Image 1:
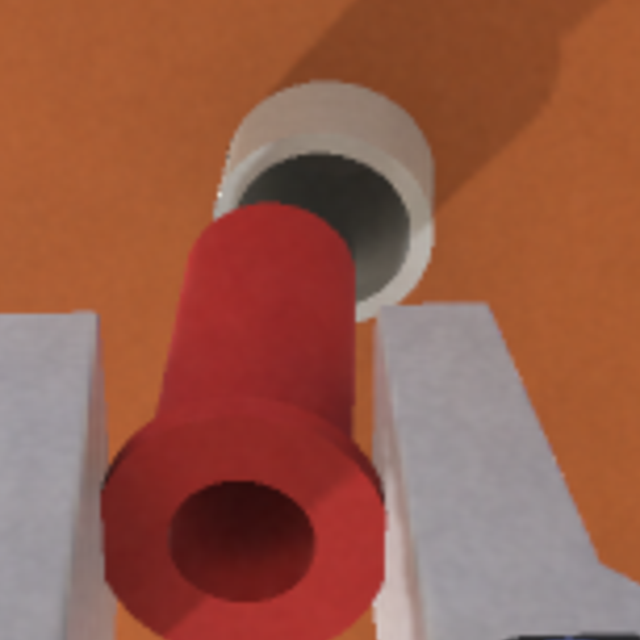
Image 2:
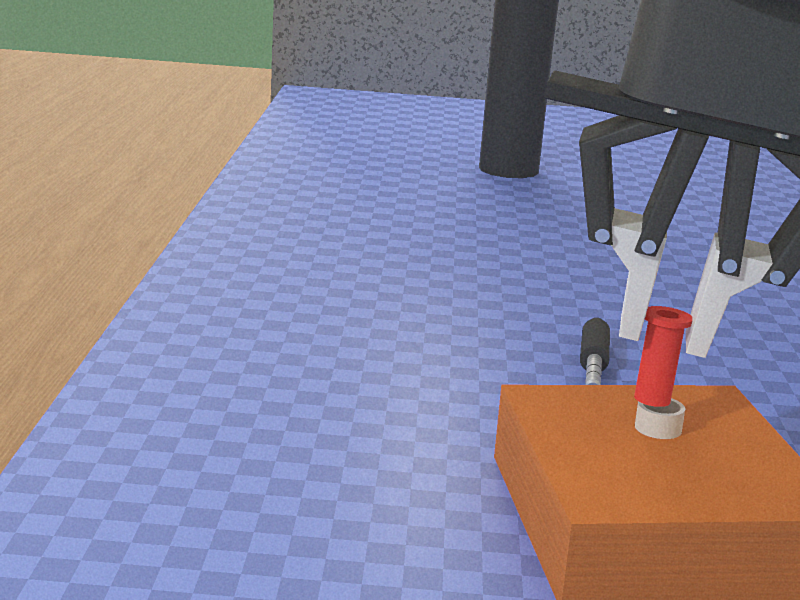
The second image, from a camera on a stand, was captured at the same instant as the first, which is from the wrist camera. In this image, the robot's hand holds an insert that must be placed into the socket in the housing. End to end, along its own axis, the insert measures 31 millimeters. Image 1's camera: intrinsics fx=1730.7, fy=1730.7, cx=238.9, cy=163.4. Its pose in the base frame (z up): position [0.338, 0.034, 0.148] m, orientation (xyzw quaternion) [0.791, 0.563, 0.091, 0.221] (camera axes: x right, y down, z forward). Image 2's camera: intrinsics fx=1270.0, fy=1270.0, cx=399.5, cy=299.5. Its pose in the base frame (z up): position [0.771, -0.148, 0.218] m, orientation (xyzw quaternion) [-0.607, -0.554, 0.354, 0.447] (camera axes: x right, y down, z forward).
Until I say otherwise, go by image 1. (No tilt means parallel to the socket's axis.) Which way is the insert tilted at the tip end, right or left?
Left
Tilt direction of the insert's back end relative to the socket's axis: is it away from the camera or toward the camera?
Toward
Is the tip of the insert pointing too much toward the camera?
No
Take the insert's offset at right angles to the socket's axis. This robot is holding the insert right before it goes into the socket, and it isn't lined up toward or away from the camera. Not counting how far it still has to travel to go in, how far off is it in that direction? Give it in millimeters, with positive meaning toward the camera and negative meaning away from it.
-2.9 mm
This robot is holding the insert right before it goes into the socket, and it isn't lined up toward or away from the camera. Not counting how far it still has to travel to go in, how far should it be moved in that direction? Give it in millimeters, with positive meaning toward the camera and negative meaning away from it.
+2.9 mm
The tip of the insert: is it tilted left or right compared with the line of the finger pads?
Right
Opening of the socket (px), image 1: (322, 232)
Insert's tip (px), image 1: (270, 280)
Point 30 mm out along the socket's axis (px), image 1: (289, 488)
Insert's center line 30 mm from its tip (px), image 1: (242, 533)
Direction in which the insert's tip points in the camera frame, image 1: [0.07, -0.41, 0.91]
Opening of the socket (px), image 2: (661, 405)
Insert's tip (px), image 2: (652, 399)
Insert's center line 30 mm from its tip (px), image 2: (667, 316)
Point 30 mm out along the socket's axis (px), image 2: (673, 324)
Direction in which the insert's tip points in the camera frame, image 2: [-0.11, 0.94, 0.31]
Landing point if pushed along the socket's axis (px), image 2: (651, 407)
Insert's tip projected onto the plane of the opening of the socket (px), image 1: (274, 260)
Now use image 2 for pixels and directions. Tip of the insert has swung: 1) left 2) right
1
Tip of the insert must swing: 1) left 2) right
2
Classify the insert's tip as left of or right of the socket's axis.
Left
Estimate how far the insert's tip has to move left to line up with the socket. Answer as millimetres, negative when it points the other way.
-3.4
